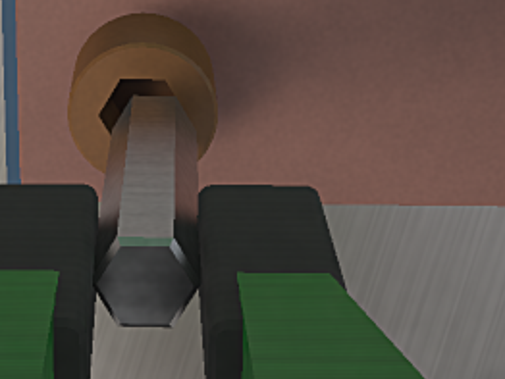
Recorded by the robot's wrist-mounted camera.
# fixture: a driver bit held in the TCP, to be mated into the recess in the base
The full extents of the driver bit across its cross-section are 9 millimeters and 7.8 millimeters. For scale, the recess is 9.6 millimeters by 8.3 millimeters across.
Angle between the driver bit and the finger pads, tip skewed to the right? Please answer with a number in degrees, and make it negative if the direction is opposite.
1
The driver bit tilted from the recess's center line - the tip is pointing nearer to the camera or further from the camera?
Further
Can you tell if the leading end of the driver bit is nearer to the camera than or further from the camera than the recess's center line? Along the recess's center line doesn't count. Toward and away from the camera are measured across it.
Further
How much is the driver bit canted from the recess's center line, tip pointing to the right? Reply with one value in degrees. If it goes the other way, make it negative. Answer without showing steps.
1
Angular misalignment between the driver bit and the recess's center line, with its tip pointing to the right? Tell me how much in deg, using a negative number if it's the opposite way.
1
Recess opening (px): [142, 115]
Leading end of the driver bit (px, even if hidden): [154, 129]
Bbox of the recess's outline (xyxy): [100, 79, 184, 151]
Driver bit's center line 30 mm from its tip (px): [147, 243]
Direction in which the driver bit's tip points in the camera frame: [0.07, -0.23, 0.97]
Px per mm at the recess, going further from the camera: 8.7
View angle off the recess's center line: 20°
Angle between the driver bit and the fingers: 3°
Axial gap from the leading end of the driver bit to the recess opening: 1.7 mm
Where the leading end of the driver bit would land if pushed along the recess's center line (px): [154, 123]
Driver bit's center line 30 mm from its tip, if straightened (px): [154, 255]
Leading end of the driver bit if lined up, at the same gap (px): [142, 121]
